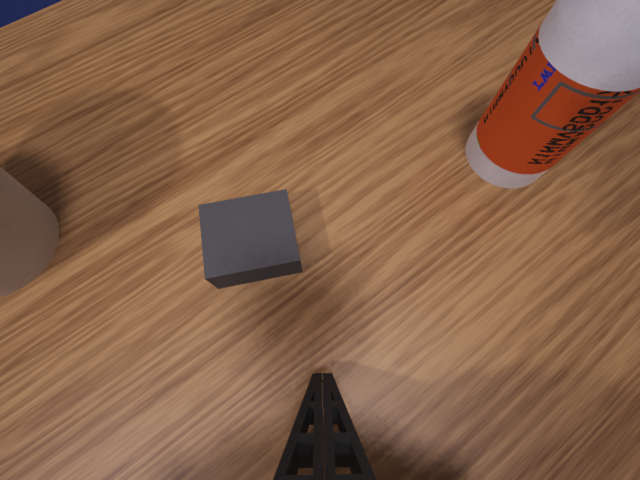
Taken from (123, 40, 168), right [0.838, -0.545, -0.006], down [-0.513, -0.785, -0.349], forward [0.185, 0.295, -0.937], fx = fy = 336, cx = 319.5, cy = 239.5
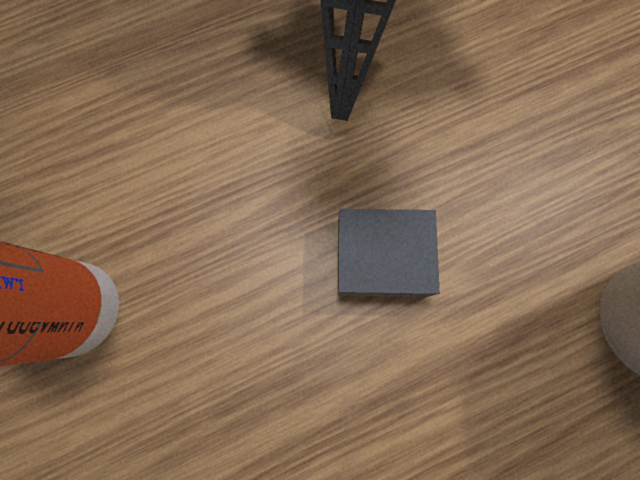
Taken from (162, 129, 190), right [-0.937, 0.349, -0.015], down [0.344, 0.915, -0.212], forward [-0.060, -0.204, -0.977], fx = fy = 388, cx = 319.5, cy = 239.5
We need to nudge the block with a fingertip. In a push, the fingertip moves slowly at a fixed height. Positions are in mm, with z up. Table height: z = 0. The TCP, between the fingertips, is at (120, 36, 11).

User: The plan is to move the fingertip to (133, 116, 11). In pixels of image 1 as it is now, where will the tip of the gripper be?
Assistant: (258, 219)

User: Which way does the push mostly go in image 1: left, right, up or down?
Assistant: up

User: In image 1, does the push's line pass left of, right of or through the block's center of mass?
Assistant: Right of it

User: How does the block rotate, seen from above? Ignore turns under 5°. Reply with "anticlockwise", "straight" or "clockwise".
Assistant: anticlockwise

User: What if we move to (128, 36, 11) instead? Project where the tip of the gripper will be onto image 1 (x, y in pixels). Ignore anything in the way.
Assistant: (337, 366)

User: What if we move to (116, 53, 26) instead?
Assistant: (291, 348)
